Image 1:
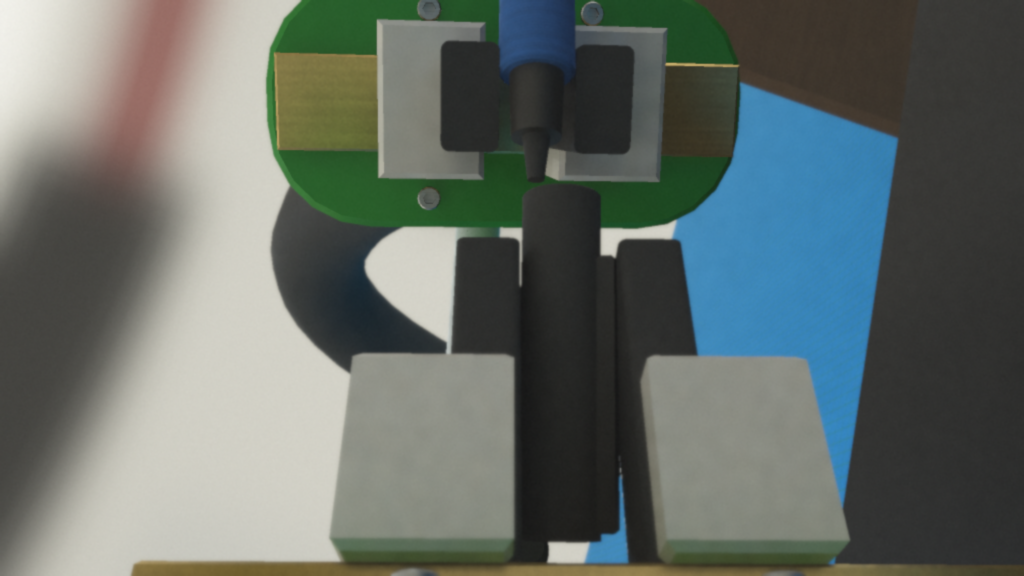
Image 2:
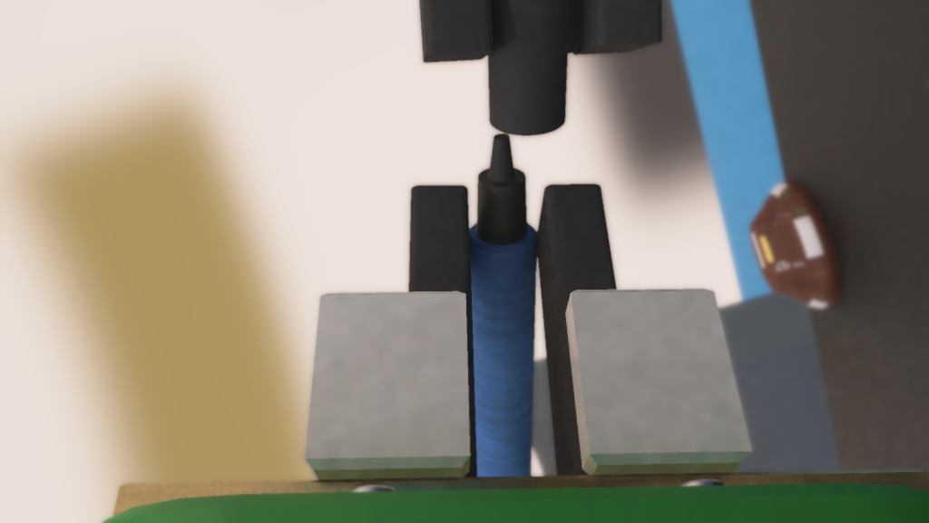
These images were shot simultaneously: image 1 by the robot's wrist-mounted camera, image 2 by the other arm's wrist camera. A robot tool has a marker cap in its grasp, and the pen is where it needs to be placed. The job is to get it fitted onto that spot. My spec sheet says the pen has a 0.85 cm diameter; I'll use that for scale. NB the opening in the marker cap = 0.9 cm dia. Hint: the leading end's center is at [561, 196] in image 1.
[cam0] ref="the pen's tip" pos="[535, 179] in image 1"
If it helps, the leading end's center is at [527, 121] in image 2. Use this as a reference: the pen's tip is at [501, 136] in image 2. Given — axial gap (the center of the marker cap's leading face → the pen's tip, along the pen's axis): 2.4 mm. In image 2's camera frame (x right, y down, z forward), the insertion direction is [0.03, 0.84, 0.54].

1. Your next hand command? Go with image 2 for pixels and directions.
Shift the marker cap 0.004 m left. Then guide it straight on.
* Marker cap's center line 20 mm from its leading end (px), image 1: [560, 329]
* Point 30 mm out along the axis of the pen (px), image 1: [534, 382]
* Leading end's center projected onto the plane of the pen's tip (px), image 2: [527, 136]
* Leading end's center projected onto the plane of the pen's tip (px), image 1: [561, 181]

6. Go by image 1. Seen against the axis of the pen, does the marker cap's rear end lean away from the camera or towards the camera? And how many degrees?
0.0°

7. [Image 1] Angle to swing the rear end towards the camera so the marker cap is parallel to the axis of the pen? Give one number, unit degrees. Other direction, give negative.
0.0
